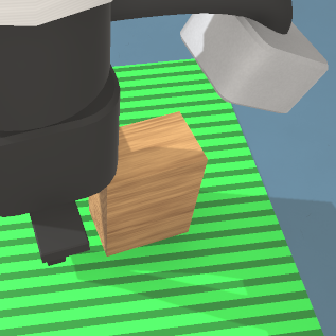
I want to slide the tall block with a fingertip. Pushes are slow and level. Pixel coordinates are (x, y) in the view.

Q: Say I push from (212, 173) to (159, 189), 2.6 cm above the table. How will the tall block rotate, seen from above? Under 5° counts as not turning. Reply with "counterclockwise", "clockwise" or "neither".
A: neither
